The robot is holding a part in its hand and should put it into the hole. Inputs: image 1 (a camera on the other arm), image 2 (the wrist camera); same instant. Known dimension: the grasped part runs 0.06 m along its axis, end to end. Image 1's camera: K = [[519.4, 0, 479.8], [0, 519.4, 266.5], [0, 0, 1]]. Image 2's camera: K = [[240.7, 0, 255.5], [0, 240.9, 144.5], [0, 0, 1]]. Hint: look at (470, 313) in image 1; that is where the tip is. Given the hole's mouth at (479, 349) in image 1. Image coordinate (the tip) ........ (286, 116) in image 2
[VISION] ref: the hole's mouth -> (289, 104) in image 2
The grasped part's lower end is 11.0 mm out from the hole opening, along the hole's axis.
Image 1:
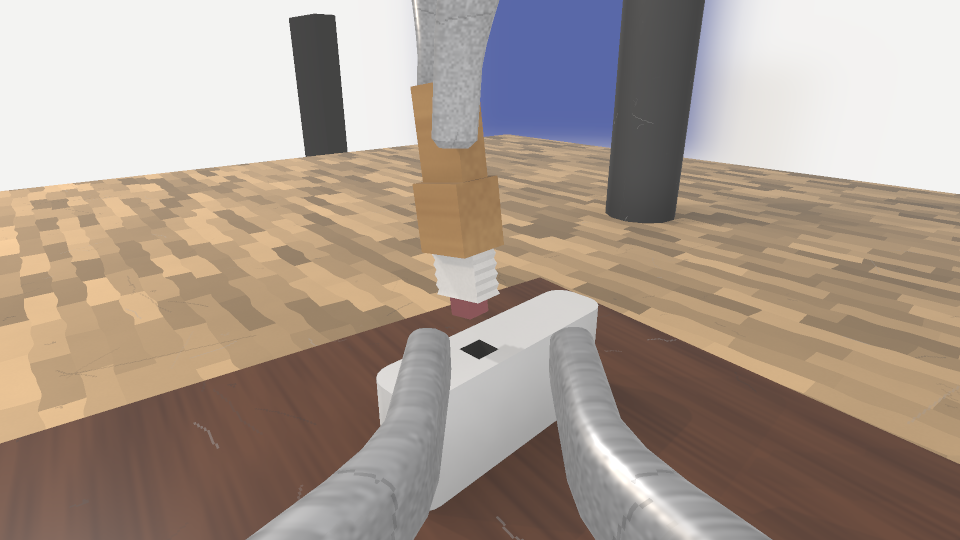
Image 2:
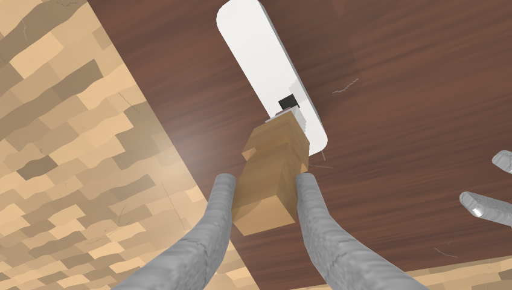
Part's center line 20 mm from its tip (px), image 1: (462, 242)
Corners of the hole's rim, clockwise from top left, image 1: (459, 349), (479, 339), (498, 349), (479, 359)
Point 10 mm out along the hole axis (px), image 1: (479, 317)
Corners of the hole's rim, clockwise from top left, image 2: (277, 101), (292, 93), (300, 107), (285, 115)
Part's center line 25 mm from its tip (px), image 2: (279, 144)
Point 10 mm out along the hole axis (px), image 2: (289, 111)
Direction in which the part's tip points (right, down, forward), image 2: [0.22, -0.50, 0.84]
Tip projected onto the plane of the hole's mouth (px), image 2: (286, 108)
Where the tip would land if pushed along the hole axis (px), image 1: (470, 348)
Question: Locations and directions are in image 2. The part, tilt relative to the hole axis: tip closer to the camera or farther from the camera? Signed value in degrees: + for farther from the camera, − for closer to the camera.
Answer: -4
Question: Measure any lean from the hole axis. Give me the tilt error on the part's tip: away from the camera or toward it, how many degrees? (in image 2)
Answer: Toward the camera, 4°
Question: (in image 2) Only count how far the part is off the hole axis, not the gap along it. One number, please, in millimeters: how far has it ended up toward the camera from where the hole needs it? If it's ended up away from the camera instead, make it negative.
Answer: -2.1 mm
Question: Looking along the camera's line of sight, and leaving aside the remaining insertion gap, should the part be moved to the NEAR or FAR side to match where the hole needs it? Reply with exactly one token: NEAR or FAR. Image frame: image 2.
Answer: NEAR
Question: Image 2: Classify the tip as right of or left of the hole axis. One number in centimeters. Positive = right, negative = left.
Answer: -0.13
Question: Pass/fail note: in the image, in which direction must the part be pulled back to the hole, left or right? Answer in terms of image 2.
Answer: Right
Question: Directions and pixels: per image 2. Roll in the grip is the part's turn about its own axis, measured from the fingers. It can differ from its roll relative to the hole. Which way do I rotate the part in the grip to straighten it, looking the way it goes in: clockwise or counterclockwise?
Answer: clockwise
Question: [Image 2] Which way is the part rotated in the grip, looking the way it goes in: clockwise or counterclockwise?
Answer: counterclockwise
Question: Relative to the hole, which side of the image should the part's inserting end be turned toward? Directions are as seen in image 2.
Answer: Left
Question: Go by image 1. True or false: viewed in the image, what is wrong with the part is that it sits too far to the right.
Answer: False
